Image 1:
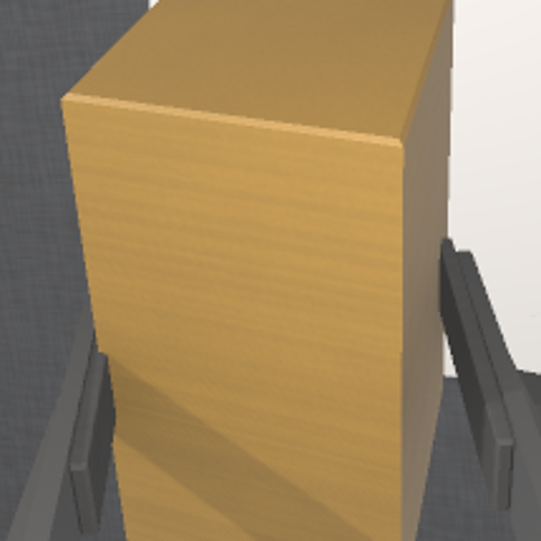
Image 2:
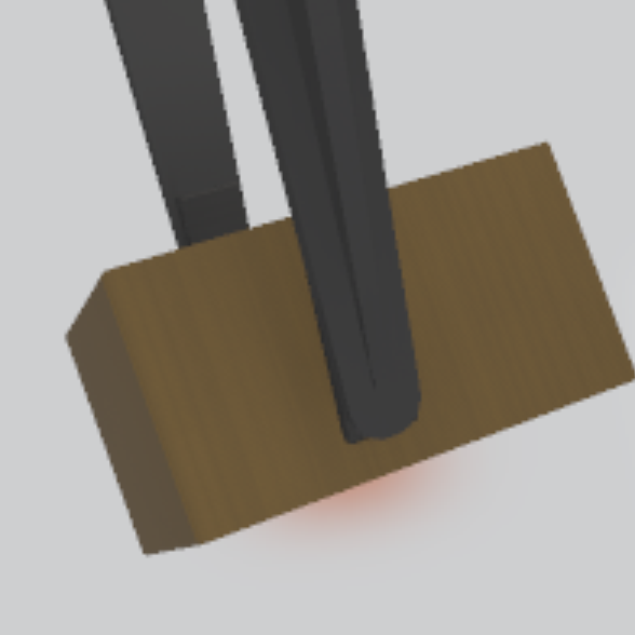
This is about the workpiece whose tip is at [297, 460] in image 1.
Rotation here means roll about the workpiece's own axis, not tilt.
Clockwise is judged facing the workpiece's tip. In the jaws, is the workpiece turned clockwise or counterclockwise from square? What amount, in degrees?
counterclockwise, 19°

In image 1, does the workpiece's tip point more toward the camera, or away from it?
away
